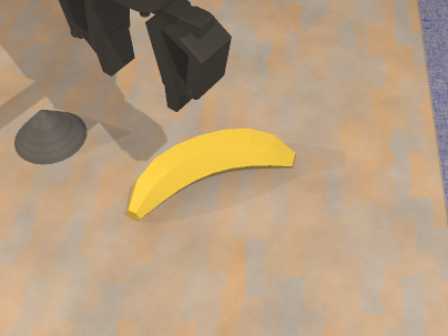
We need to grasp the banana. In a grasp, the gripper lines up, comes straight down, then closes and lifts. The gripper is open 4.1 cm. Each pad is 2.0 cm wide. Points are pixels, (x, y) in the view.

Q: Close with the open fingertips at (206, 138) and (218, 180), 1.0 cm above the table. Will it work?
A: Yes.
